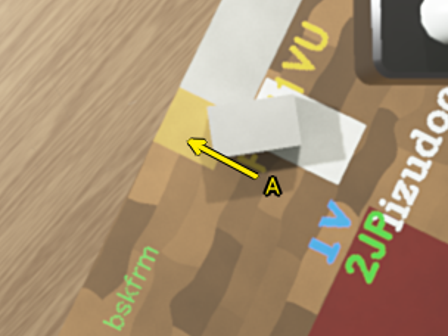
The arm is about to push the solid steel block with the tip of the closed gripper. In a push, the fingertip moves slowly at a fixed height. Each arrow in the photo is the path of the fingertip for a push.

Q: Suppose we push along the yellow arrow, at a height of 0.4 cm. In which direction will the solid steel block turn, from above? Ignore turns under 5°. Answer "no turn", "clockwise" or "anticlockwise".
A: clockwise

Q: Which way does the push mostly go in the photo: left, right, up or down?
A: left
